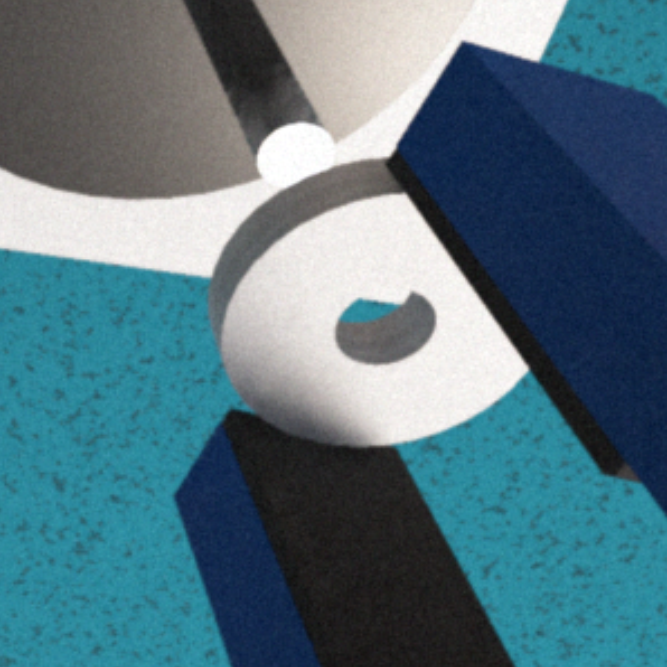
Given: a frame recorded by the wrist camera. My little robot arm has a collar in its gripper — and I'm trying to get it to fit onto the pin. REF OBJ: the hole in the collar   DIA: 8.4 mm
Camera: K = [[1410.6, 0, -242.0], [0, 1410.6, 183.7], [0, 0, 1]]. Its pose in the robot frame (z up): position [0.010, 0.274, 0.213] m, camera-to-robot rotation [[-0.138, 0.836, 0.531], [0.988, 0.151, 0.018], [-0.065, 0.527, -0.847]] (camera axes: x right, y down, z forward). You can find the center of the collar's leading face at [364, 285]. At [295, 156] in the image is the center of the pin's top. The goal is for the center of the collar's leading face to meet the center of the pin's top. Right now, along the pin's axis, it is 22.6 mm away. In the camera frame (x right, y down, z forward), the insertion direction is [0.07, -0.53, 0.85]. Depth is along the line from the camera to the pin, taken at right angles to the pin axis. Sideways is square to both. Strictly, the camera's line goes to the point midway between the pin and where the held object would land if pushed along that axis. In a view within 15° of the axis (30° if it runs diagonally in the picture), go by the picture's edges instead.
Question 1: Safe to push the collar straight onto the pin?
Yes. It's lined up and straight, so push it straight on.

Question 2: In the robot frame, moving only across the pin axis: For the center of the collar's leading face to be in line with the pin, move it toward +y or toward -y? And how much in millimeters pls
0.2 mm -y

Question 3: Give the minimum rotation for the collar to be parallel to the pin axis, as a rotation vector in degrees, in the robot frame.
[0, 0, 0]

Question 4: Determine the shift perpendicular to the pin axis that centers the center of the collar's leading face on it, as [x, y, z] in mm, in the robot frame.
[0.1, -0.2, 0.0]

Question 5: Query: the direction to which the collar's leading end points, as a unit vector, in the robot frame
[0.00, -0.01, -1.00]
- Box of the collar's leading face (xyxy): [208, 154, 526, 401]
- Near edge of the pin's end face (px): [281, 128]
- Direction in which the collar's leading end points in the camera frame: [0.06, -0.53, 0.84]
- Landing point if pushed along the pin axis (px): [298, 156]
